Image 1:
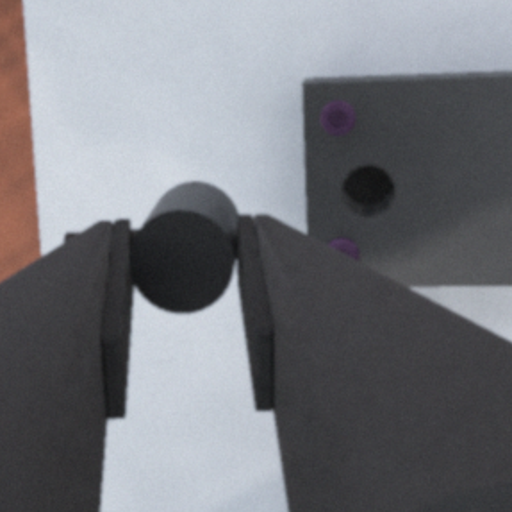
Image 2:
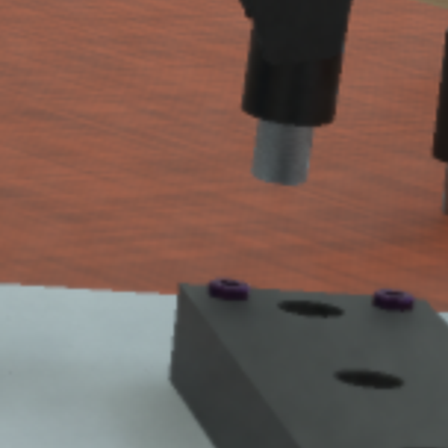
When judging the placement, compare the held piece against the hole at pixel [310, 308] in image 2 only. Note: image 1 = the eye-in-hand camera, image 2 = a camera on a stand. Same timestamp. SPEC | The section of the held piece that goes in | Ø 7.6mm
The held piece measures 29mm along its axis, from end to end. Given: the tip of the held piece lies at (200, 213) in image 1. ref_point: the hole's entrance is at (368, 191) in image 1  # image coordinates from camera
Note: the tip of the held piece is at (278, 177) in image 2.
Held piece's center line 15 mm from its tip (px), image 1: (191, 235)
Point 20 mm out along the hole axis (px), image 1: (371, 218)
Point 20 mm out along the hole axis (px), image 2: (327, 156)
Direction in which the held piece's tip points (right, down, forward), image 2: [-0.12, 0.96, 0.25]
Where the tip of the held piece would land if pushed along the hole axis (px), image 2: (269, 263)
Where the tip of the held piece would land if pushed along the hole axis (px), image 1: (211, 197)
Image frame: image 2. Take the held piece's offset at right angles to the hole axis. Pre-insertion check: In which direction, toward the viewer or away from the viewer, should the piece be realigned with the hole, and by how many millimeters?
Toward the viewer, 24 mm
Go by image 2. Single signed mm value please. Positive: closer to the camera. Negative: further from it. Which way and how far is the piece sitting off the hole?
-24
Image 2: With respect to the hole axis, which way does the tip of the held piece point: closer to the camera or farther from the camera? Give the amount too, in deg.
4.1° farther
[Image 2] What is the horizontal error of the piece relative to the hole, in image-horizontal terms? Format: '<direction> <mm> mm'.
left 6 mm
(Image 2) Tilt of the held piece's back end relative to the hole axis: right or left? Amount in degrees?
1.6° right
